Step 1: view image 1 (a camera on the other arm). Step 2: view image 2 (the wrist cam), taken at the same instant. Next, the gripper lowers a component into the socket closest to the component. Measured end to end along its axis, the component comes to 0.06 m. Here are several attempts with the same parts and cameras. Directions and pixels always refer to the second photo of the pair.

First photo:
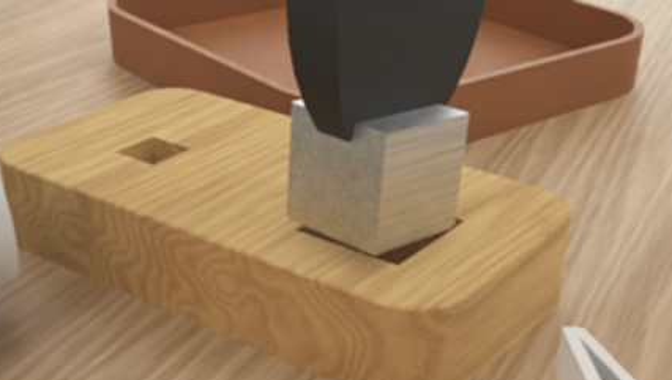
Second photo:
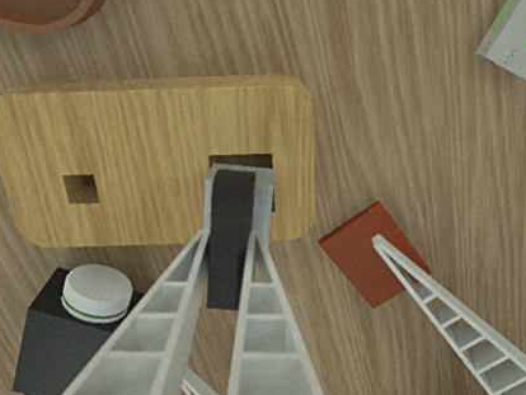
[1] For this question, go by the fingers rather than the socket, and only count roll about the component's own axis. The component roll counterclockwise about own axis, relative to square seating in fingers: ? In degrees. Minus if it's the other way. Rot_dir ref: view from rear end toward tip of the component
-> -4.7

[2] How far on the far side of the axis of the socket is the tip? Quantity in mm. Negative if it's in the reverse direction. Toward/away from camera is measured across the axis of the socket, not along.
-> 3.2

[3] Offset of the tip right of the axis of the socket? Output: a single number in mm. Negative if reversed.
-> 0.7
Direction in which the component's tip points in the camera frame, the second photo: [0.00, -0.41, 0.91]

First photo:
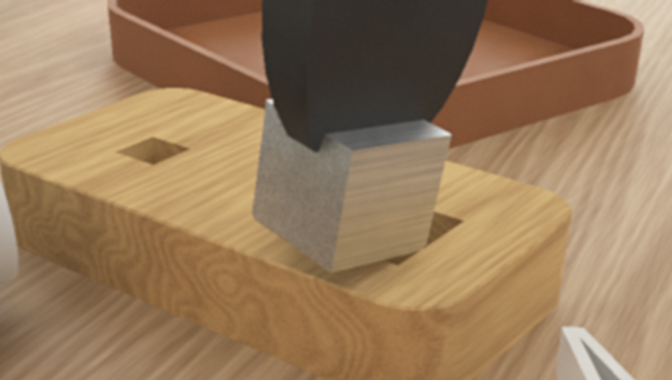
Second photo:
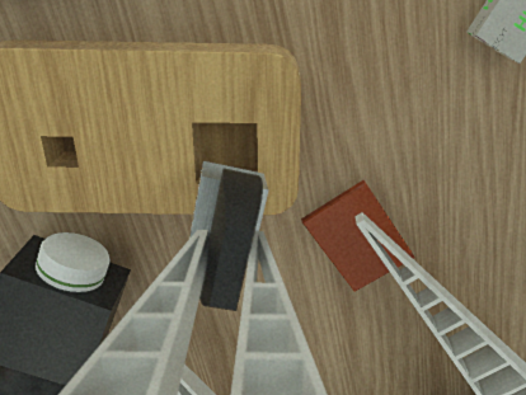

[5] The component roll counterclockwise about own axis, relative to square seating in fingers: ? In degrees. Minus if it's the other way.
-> -12.9

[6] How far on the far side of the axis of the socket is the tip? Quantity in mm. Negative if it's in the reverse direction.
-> 12.8

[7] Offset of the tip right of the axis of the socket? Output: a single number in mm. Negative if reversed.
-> 4.2
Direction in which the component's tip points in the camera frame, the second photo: [-0.12, -0.40, 0.91]

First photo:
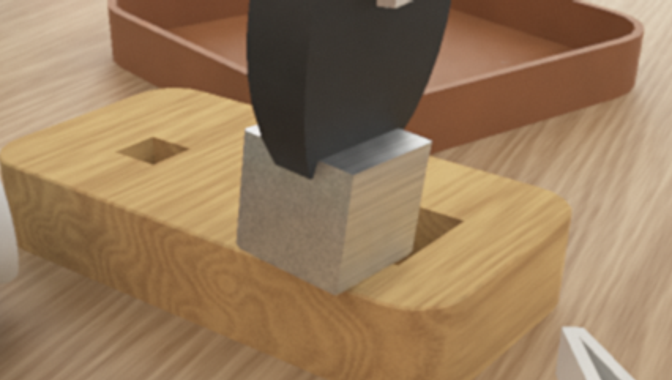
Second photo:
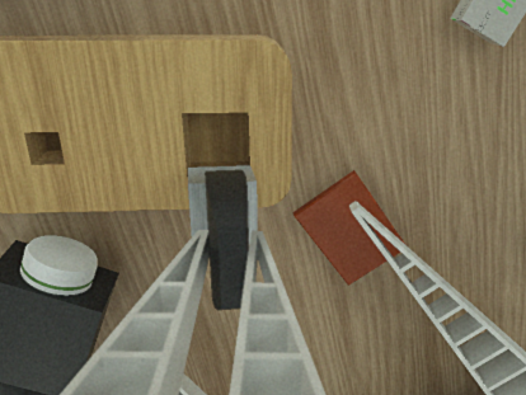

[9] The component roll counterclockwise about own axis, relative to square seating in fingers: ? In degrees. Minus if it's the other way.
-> 0.5

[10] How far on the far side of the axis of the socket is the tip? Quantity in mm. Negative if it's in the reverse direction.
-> 16.6

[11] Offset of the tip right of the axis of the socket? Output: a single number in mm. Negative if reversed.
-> 3.3
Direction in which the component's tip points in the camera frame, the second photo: [-0.17, -0.40, 0.90]

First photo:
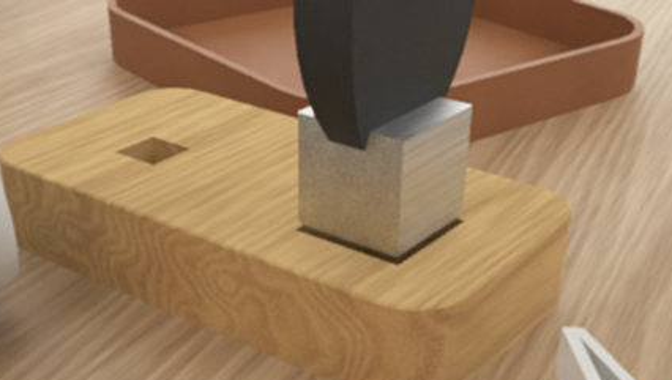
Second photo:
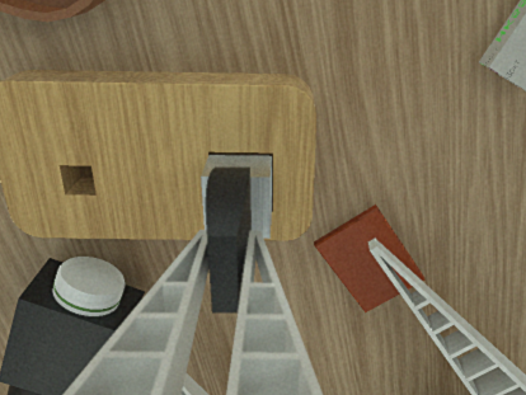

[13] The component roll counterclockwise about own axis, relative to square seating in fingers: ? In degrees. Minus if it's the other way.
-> 0.0

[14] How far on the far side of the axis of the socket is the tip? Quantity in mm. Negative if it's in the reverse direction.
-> 0.0

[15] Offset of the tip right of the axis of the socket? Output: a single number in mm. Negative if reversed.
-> 0.0
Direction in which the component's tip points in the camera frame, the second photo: [-0.01, -0.49, 0.87]

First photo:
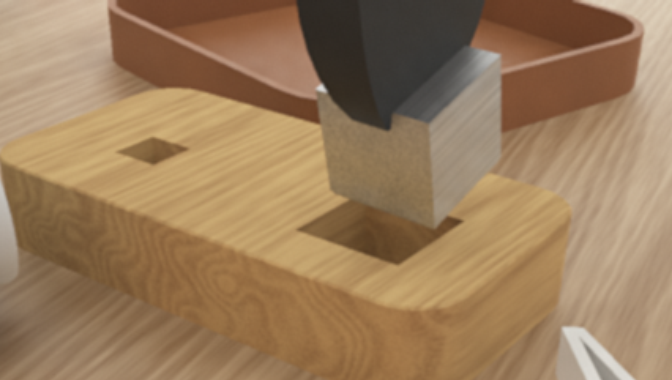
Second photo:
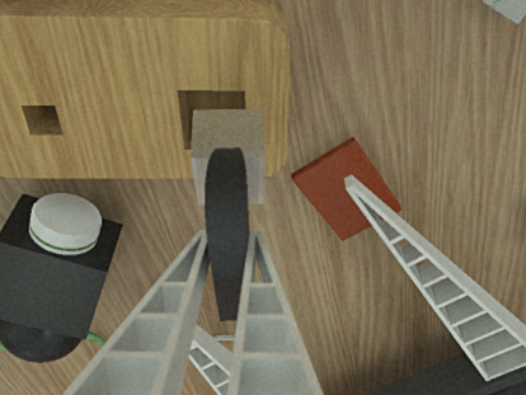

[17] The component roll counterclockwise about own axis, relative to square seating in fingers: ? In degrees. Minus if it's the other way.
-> -0.9

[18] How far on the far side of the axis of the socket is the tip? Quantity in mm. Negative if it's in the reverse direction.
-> -2.1

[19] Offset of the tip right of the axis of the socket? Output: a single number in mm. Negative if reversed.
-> 5.6
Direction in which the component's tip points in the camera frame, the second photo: [-0.06, -0.83, 0.55]
